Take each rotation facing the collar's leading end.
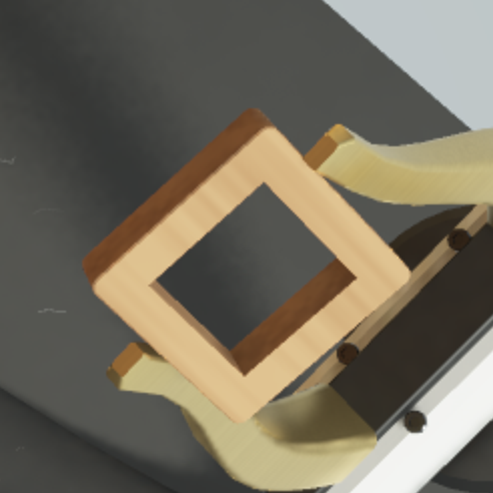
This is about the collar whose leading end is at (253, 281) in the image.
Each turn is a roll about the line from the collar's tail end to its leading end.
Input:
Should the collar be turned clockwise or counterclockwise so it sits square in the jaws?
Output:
counterclockwise
